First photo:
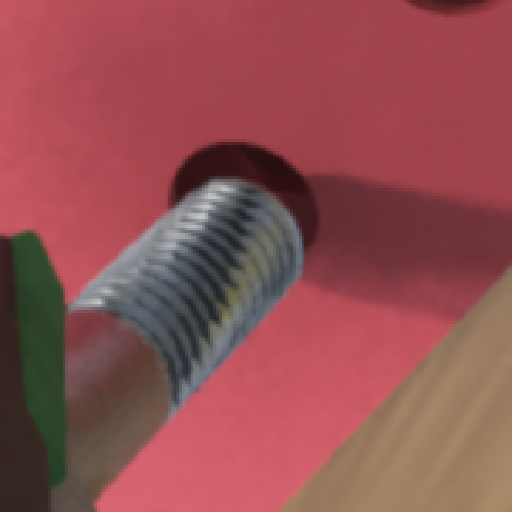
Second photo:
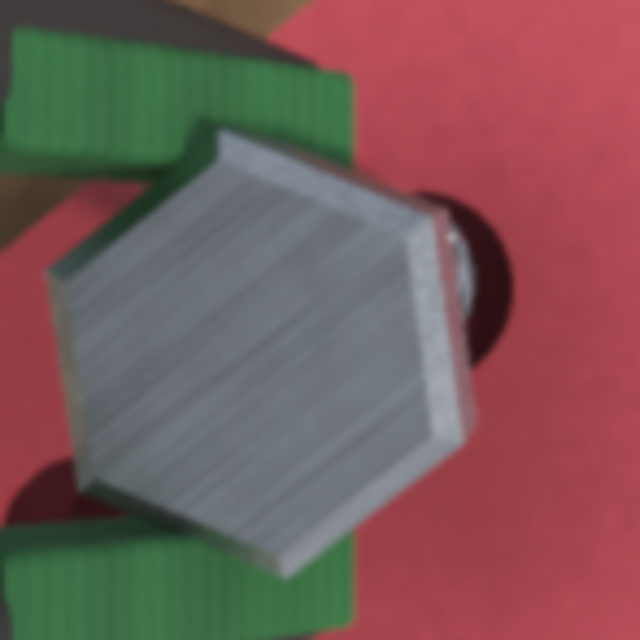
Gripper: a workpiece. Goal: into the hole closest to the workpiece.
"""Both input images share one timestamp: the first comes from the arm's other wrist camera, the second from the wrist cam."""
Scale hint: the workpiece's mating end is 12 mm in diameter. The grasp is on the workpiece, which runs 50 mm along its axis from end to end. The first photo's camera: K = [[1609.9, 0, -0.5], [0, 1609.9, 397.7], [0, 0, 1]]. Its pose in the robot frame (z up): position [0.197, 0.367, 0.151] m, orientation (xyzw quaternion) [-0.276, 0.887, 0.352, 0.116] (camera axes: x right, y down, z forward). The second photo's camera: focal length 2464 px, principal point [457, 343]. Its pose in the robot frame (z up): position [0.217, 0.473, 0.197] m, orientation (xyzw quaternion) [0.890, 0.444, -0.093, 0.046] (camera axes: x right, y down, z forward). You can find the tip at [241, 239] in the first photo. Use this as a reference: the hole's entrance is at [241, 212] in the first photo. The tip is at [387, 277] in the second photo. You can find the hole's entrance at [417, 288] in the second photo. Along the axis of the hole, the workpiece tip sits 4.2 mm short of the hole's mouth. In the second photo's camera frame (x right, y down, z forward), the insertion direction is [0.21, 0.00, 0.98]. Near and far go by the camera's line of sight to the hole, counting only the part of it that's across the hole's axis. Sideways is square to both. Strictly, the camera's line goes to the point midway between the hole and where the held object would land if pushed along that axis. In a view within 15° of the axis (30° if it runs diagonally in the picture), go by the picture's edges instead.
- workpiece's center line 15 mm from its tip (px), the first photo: [161, 319]
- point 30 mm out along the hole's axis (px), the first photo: [123, 406]
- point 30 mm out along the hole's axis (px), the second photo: [299, 277]
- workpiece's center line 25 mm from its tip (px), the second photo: [330, 310]
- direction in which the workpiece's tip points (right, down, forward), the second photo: [0.10, -0.10, 0.99]
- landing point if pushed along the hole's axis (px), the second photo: [401, 279]
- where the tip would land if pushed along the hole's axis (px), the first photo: [255, 216]

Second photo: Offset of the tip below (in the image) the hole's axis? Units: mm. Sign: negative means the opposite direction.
-0.7

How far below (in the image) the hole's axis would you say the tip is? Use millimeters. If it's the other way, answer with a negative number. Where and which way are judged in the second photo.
-0.7

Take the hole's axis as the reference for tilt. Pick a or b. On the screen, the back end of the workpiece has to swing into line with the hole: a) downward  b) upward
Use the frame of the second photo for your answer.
b

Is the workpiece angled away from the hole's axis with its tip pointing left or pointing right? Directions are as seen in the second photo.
left

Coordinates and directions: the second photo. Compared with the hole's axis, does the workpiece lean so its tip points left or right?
left
